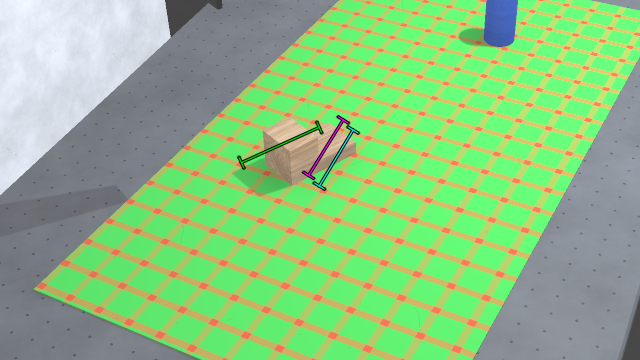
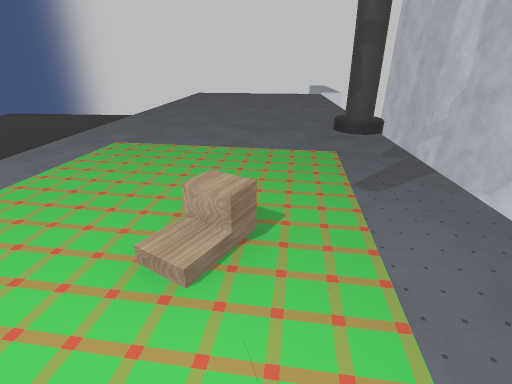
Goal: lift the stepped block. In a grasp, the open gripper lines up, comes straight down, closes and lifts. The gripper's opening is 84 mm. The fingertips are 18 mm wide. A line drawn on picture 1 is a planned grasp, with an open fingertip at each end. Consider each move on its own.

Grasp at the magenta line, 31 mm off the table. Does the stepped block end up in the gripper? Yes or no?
No

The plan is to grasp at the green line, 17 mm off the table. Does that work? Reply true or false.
true
